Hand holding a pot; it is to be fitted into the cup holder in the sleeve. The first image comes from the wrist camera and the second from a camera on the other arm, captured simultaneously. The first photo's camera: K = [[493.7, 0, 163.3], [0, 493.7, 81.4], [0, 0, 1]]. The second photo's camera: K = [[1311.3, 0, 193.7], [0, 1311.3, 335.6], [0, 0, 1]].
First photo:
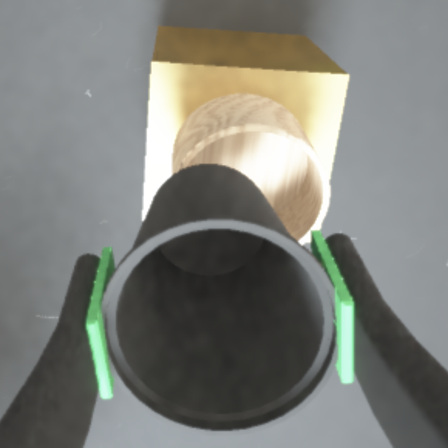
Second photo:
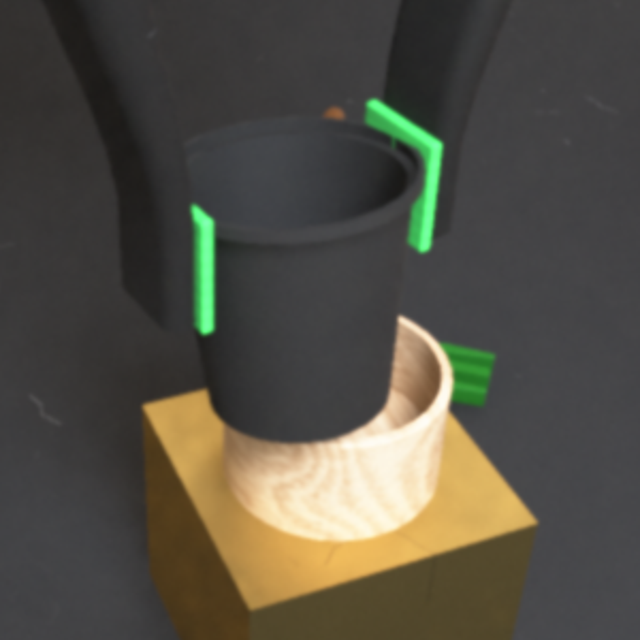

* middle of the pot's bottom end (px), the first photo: [208, 221]
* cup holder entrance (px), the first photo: [250, 198]
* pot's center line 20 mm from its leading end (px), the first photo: [213, 266]
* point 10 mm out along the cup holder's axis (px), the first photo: [256, 221]
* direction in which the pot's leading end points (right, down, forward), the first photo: [0.04, -0.19, 0.98]
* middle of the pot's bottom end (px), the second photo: [298, 389]
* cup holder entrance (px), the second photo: [337, 368]
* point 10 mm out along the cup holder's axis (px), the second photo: [340, 322]
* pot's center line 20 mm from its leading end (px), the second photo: [294, 285]
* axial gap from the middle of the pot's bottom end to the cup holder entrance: 3 mm
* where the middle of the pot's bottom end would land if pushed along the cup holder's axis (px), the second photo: [298, 401]
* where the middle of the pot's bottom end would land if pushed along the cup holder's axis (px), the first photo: [208, 215]
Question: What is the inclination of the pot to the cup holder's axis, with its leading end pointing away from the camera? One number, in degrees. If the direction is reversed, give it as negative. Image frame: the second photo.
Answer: -6
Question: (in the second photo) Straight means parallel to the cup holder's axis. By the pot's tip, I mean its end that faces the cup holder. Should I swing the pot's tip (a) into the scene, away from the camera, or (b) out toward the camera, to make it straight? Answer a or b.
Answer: a
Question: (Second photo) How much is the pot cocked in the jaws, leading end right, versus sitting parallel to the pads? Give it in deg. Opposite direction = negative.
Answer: 0
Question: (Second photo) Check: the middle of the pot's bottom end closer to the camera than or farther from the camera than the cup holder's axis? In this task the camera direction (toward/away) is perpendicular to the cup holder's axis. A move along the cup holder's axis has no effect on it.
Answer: closer
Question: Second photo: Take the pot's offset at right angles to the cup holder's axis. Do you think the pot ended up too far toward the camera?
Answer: Yes
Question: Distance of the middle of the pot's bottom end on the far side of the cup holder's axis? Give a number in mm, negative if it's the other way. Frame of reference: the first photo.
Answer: 3
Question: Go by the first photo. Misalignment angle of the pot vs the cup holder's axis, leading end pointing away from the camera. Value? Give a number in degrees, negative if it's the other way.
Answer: 8
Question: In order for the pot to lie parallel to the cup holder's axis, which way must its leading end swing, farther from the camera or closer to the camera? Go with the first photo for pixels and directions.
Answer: closer
